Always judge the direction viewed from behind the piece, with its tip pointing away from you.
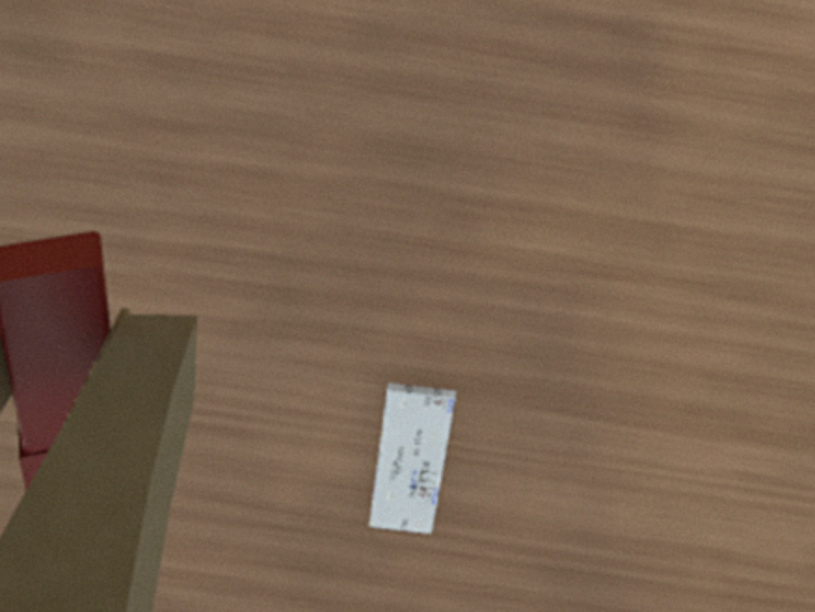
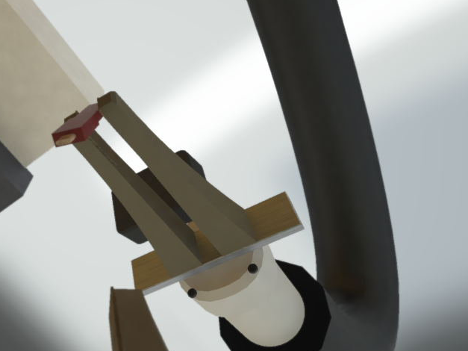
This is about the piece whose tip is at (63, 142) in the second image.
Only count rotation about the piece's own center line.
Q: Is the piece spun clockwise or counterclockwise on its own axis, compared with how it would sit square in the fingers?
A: Counterclockwise
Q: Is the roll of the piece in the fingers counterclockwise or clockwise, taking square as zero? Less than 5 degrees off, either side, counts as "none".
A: Counterclockwise
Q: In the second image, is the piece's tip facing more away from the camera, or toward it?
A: Toward
